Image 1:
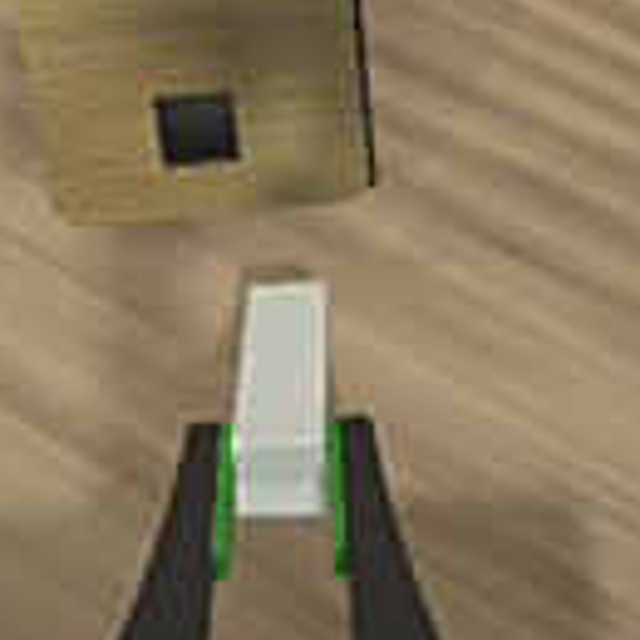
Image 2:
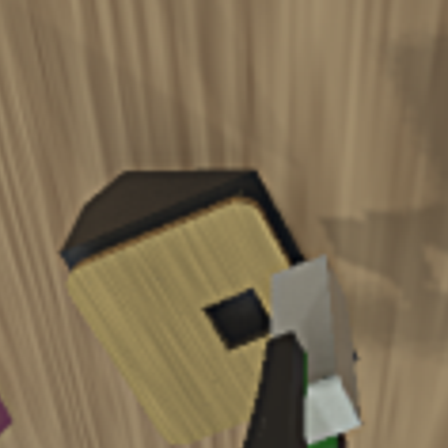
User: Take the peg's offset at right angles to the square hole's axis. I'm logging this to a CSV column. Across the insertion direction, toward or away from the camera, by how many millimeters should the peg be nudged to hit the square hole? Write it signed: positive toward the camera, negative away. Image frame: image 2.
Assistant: -22.4
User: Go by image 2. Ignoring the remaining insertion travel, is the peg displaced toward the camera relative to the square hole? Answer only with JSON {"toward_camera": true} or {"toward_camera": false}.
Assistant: {"toward_camera": true}
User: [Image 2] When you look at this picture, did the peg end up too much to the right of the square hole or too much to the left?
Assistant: right
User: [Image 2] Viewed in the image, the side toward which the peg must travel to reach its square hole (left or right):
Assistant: Left
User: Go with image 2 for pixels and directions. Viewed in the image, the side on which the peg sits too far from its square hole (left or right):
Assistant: Right
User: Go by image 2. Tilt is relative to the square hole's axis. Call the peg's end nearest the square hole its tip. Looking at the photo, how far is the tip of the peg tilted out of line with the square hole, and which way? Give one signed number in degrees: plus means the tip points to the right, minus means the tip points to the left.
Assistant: -3°
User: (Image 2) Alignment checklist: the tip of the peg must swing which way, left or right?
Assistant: right
